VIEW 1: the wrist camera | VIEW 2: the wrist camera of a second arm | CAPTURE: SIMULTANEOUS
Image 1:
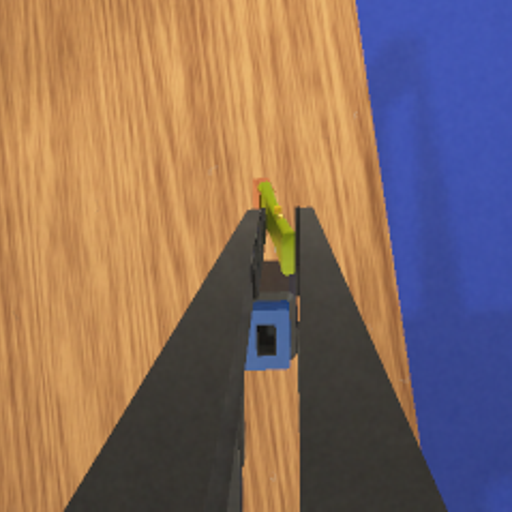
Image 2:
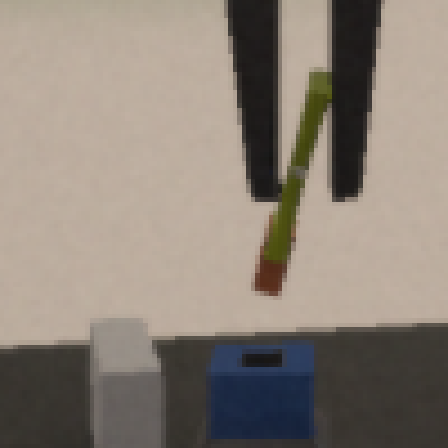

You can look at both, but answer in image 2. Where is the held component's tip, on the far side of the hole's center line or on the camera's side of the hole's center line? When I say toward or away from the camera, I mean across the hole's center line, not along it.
Far side
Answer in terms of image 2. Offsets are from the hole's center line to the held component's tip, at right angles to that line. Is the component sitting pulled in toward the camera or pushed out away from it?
Pushed out away from the camera, 35 mm.
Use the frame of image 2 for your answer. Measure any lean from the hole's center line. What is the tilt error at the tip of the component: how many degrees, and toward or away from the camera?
17.1° away from the camera
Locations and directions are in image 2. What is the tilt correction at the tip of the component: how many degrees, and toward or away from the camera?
17.1° toward the camera
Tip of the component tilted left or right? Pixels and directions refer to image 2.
Left
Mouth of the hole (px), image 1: [266, 340]
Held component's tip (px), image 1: [259, 189]
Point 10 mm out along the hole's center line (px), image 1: [263, 358]
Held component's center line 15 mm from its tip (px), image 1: [274, 220]
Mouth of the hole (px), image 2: [262, 358]
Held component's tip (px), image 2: [266, 284]
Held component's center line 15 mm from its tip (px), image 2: [294, 180]
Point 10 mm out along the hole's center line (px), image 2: [261, 264]
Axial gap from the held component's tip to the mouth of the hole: 1 mm
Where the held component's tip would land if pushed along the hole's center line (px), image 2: [266, 294]
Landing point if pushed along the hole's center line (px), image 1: [260, 188]
